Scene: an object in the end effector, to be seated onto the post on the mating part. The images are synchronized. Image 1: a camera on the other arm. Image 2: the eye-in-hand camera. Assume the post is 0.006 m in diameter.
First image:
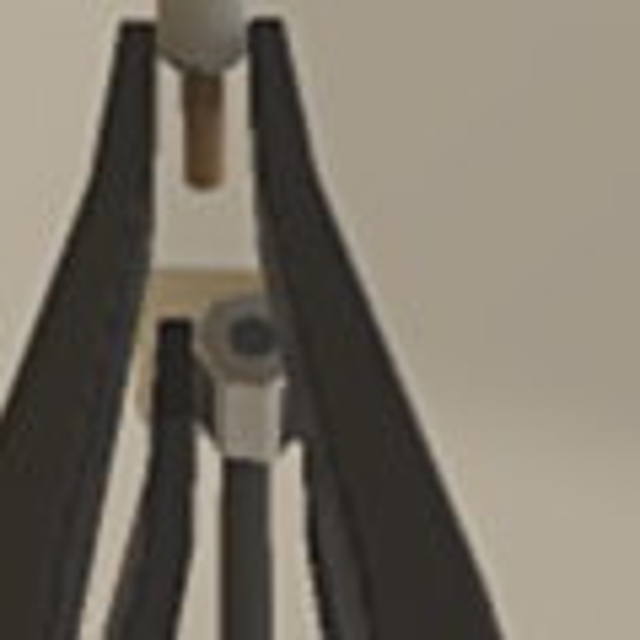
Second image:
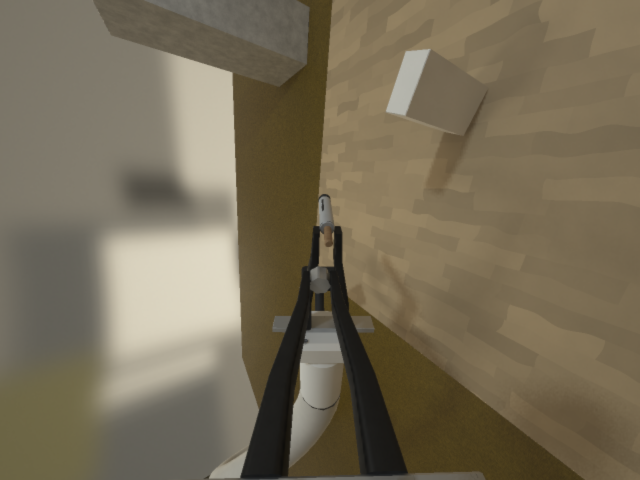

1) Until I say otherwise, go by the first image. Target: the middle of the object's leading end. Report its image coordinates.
[252, 336]
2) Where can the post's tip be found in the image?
[204, 181]
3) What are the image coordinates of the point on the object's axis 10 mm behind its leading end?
[252, 392]
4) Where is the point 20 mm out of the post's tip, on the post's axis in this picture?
[205, 284]
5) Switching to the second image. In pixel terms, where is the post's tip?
[328, 244]
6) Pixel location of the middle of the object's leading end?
[319, 273]
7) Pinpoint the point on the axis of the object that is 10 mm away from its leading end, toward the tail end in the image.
[319, 283]
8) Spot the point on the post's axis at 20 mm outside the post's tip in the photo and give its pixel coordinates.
[330, 261]
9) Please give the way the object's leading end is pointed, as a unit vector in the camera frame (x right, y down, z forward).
[-0.01, -0.52, 0.86]
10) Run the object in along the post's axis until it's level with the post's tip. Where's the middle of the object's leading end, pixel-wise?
[319, 272]
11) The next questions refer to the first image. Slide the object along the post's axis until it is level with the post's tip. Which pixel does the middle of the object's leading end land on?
[252, 329]
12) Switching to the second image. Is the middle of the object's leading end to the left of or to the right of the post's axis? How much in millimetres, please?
7.7 mm left
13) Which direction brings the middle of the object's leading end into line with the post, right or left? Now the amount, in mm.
7.7 mm right
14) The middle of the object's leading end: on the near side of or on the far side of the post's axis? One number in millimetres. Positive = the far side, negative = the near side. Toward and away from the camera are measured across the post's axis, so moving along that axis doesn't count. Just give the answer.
25.0
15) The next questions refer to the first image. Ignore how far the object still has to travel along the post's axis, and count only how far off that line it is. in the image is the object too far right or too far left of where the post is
too far right
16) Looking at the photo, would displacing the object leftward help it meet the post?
Yes
